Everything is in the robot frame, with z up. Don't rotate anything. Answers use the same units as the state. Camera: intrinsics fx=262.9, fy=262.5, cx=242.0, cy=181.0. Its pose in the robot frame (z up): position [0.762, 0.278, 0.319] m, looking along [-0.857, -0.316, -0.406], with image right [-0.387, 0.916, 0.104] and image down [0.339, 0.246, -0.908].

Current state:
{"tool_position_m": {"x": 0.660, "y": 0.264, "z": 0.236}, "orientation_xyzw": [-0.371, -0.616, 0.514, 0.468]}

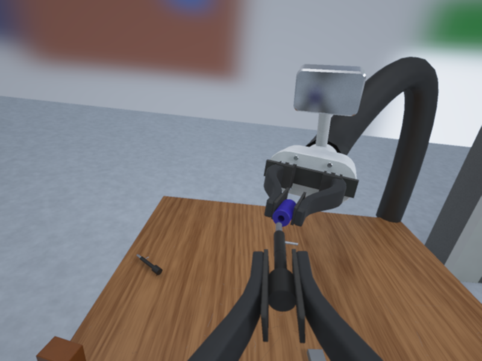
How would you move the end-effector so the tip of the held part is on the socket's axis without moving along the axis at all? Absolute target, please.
{"x": 0.660, "y": 0.263, "z": 0.237}

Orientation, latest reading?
[-0.371, -0.616, 0.514, 0.468]
